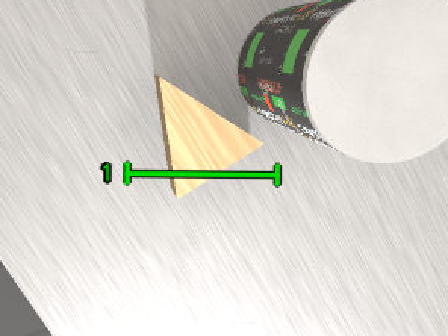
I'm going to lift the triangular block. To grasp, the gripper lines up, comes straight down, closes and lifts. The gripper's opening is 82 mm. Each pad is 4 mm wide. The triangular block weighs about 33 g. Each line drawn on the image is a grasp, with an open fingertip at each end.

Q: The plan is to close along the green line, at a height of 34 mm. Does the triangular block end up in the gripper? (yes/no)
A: no
